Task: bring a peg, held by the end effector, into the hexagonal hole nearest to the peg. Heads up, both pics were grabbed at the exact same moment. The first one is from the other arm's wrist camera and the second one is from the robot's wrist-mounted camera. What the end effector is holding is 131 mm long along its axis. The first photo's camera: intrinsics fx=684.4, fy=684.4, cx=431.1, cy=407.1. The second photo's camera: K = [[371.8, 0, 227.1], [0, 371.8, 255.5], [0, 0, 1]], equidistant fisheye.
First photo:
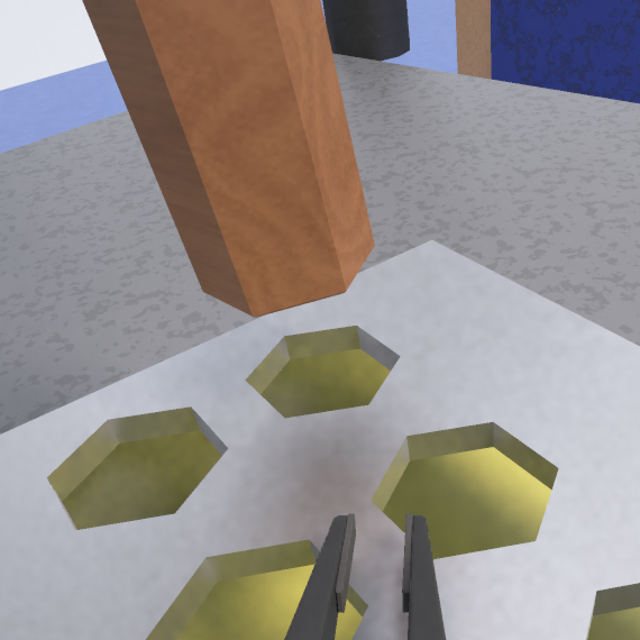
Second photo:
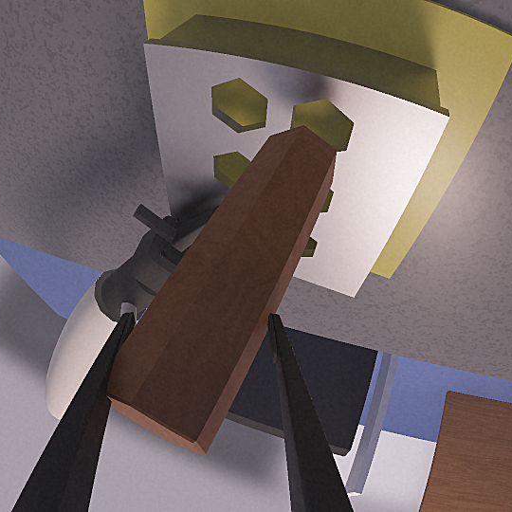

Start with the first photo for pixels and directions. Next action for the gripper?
Swing the peg's back end 4 degrees right and 3 degrees toward the camera, pivoting on its tip. Turn it 7 degrees clockwise, as seen from its back end. Move the peg 2.4 mm right and 1.6 mm away from the camera. Then slide it straight in.

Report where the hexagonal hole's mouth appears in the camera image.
(323, 368)

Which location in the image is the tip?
(291, 271)

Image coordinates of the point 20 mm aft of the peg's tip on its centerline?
(262, 178)

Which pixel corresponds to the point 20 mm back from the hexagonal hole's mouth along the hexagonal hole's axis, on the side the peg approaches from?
(308, 296)

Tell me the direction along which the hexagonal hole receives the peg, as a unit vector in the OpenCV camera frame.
[0.07, 0.75, 0.66]

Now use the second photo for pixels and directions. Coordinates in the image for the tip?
(302, 158)

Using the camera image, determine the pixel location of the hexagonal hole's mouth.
(320, 128)

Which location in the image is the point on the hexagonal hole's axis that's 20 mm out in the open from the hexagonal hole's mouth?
(312, 150)

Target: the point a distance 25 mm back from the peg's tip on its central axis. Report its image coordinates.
(285, 189)

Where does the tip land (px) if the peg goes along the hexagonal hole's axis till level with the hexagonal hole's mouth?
(315, 127)

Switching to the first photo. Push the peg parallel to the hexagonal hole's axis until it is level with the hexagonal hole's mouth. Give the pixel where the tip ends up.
(314, 374)

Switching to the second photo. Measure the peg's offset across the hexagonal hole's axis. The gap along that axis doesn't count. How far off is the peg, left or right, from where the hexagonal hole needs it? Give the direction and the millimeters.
2.7 mm left
